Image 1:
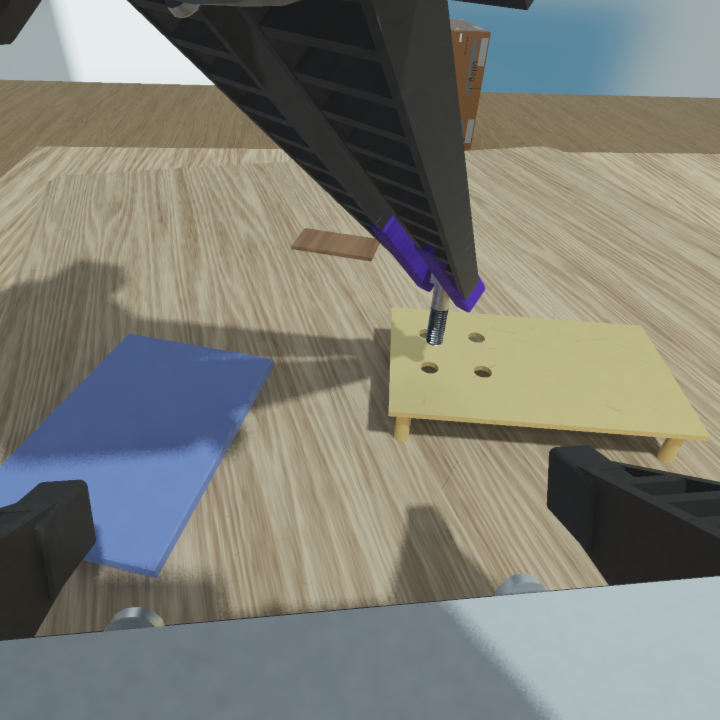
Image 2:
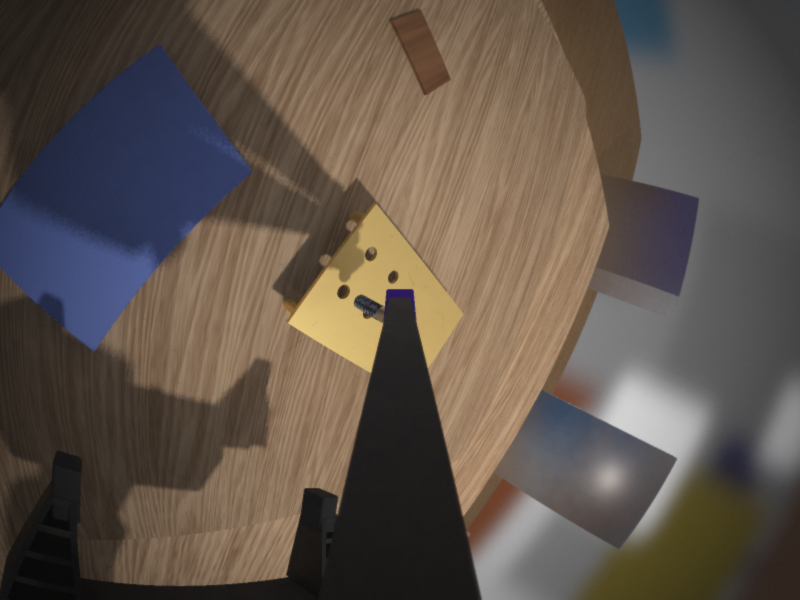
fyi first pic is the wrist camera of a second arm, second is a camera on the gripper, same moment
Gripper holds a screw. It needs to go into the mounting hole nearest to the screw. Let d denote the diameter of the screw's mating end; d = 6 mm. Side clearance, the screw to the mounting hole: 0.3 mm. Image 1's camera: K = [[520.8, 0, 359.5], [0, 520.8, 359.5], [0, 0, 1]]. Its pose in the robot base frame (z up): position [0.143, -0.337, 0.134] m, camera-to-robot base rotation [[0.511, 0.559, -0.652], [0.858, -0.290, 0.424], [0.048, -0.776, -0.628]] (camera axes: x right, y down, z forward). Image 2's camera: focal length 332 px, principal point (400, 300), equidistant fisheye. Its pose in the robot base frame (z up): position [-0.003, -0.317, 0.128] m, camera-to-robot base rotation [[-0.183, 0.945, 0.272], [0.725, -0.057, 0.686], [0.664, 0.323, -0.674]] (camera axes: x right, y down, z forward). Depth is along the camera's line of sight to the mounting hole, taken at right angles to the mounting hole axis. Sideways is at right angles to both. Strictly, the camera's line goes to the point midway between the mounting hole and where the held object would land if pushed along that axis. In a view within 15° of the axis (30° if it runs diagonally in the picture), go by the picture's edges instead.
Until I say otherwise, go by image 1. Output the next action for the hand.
It's lined up and straight, so slide it straight in.
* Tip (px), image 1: (434, 341)
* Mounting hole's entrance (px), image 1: (429, 367)
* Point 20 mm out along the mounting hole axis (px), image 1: (437, 321)
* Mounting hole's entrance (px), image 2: (343, 291)
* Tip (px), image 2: (359, 301)
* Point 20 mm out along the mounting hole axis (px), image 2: (372, 307)
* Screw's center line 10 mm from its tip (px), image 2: (374, 309)
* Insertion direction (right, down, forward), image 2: [-0.66, -0.32, 0.67]
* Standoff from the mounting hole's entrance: 12 mm
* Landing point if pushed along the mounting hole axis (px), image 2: (343, 292)
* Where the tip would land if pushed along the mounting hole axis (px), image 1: (429, 367)
